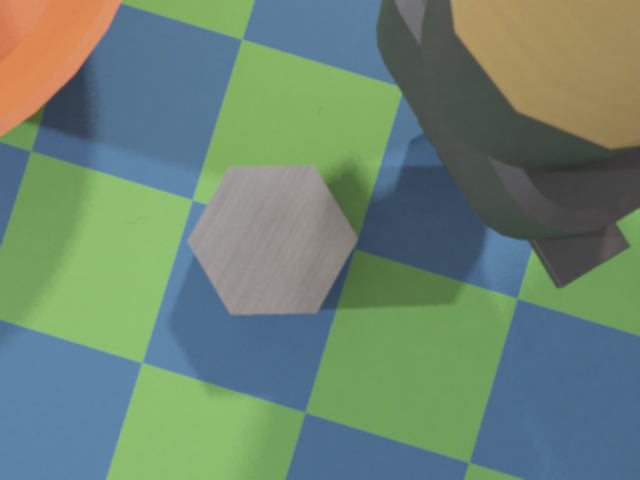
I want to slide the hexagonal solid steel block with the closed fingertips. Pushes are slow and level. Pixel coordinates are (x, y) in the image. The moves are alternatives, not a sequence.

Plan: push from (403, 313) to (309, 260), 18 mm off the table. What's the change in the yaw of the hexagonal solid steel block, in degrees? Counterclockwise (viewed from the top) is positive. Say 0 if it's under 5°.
0

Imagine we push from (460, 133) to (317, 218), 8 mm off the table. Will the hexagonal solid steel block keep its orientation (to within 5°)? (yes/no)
yes

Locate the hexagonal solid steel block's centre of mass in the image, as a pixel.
(274, 241)

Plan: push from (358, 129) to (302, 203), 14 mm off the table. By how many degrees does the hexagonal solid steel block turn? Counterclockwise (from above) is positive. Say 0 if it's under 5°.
0
